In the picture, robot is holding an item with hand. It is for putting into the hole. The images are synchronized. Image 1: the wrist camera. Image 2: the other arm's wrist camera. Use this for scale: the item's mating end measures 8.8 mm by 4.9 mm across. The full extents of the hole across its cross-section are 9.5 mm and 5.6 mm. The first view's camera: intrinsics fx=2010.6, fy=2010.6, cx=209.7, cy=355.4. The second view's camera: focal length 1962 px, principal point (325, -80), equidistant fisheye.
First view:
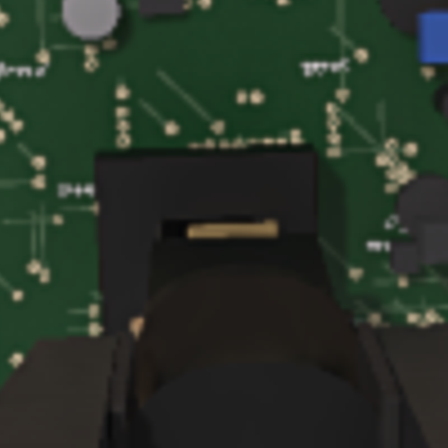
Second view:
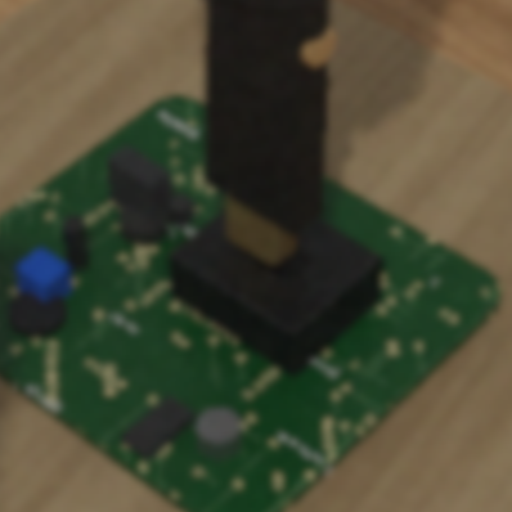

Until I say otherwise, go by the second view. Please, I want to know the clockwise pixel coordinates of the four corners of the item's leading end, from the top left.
(226, 237), (249, 219), (296, 248), (273, 266)
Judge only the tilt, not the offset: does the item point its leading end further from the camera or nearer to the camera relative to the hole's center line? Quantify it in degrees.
2 degrees nearer
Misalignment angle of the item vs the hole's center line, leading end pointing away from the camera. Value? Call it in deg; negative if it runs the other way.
-2
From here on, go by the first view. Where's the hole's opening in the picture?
(208, 247)
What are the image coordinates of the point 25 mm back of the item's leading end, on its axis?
(239, 307)
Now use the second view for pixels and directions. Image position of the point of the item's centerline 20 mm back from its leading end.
(264, 129)
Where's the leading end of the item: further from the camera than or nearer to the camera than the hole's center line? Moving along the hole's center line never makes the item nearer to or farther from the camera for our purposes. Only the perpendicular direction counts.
Further
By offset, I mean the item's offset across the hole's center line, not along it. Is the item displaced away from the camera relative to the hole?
Yes
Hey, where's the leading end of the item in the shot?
(261, 243)
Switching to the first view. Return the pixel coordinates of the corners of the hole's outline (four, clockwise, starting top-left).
(159, 221), (255, 217), (256, 273), (162, 277)
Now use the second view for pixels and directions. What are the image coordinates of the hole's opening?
(275, 253)
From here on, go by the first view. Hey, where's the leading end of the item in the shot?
(233, 247)
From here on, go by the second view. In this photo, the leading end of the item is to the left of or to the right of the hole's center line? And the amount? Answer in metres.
0.0018 m left
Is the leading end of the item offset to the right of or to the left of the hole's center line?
Left
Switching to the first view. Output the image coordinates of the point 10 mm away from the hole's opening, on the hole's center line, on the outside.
(209, 264)
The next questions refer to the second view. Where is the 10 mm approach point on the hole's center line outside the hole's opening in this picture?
(274, 200)
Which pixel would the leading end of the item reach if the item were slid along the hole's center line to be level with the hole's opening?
(261, 244)
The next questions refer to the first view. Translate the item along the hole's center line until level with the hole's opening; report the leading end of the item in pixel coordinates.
(233, 246)
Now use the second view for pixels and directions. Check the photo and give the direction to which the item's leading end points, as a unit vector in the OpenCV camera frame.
[-0.04, 0.82, 0.56]
